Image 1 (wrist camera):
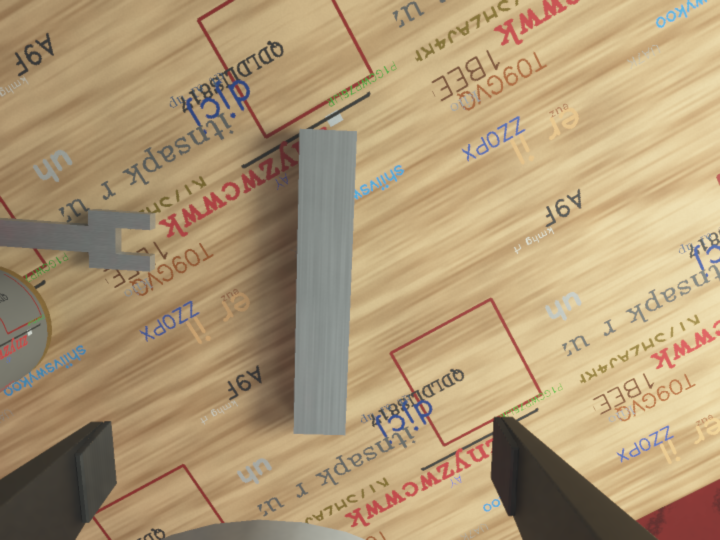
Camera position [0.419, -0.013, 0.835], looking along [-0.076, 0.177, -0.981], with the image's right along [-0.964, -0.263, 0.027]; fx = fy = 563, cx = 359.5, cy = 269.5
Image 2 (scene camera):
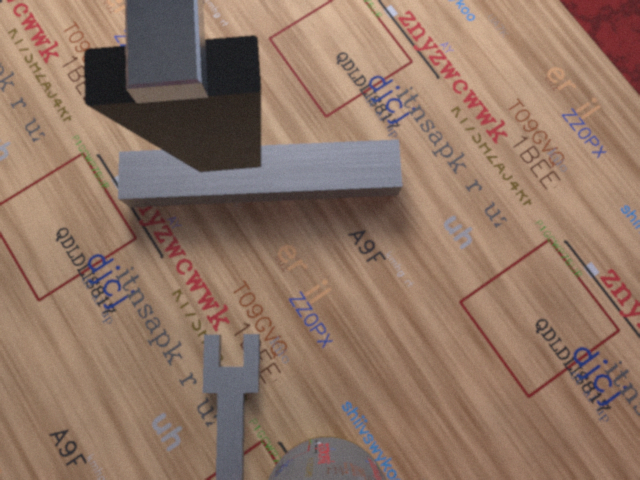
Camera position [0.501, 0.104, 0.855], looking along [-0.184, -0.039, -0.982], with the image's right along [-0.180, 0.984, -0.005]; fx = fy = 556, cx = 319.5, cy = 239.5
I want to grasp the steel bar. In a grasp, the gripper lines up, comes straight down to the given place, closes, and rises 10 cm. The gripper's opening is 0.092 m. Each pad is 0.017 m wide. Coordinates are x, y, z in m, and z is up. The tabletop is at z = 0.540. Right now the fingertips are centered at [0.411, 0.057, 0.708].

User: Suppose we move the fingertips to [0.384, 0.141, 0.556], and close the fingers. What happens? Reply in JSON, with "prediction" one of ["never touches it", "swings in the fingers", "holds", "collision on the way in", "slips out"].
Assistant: {"prediction": "never touches it"}

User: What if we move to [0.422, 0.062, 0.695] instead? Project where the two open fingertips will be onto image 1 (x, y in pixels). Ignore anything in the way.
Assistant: [87, 435] and [432, 431]

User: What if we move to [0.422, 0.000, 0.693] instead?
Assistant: [137, 206] and [504, 206]

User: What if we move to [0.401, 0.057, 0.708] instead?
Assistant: [155, 461] and [529, 456]

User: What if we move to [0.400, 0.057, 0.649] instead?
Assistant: [213, 372] and [476, 370]
